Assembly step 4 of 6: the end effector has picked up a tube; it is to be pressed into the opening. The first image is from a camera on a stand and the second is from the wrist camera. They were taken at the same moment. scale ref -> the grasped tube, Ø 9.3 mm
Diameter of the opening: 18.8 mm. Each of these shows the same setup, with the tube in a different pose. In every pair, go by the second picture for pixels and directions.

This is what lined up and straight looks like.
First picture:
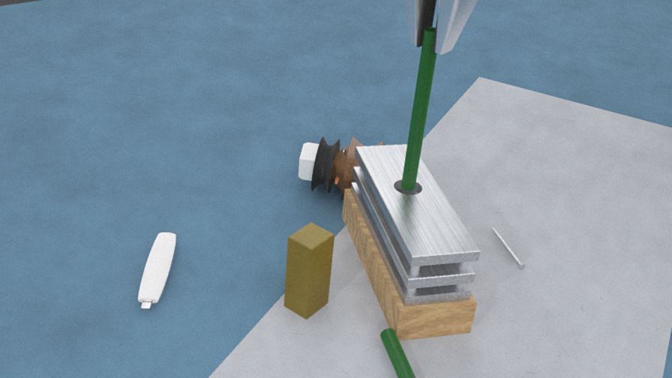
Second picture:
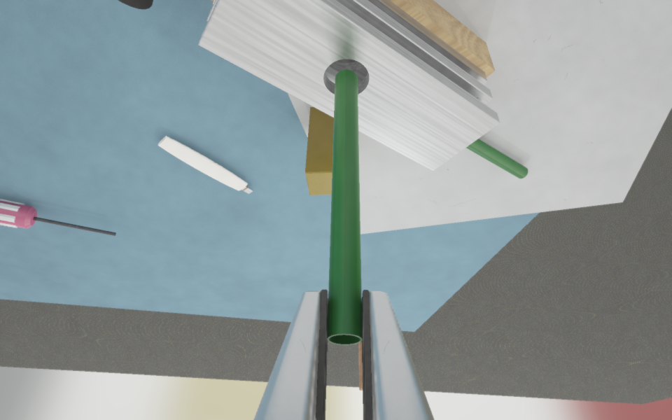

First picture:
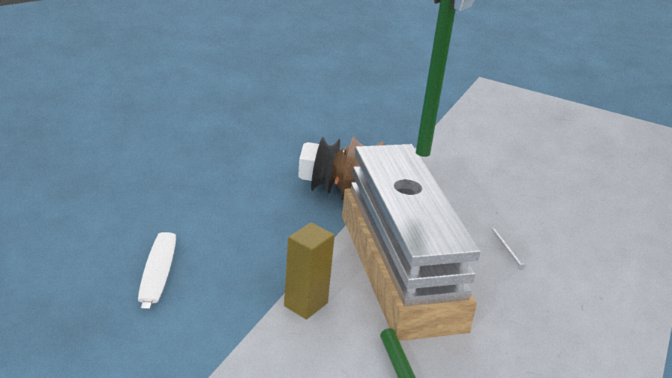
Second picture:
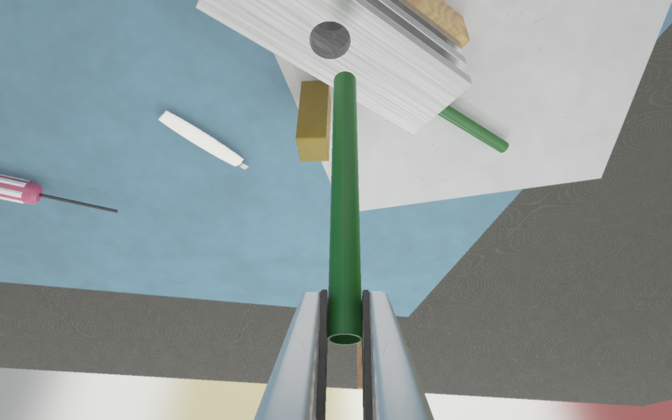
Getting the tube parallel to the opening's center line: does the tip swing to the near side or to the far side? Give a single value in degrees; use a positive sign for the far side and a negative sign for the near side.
0.0
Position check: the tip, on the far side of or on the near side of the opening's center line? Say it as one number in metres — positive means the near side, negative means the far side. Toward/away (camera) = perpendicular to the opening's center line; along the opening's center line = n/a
0.000
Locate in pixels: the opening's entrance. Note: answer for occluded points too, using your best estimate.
(329, 40)
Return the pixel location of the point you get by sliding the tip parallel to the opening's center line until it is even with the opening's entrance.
(345, 41)
